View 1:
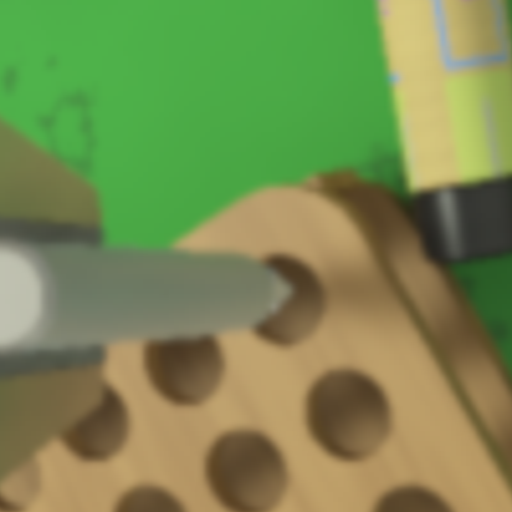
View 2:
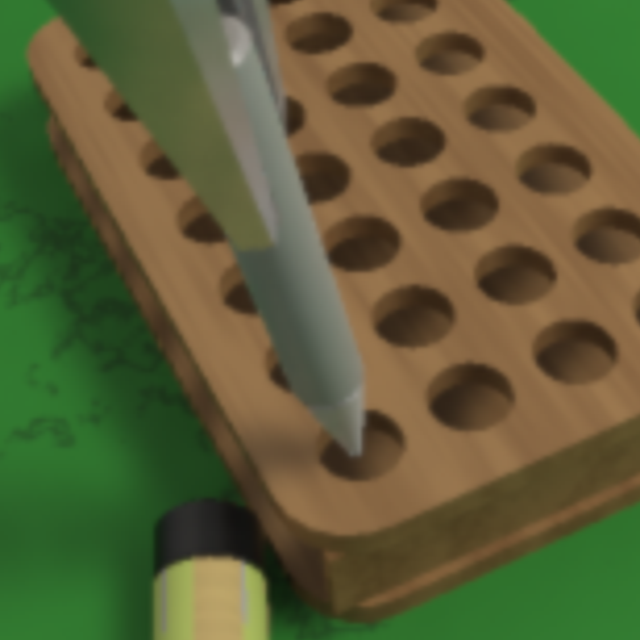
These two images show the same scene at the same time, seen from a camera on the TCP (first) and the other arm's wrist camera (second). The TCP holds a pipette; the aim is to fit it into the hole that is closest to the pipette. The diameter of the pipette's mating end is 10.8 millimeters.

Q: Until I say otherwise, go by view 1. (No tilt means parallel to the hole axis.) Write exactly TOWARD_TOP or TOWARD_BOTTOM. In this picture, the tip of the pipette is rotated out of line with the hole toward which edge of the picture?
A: TOWARD_BOTTOM
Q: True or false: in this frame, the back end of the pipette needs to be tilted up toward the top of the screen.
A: False
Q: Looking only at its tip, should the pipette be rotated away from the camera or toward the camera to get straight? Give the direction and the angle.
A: Toward the camera, 8°
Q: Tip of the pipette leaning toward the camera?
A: No
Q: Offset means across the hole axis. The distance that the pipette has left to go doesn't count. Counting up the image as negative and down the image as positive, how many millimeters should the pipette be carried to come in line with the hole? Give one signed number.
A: +1.2 mm
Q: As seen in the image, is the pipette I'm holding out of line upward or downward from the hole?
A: upward
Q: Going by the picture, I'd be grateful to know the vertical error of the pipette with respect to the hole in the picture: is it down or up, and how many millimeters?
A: Up, 1.2 mm
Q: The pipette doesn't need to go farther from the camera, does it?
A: Yes, it does.
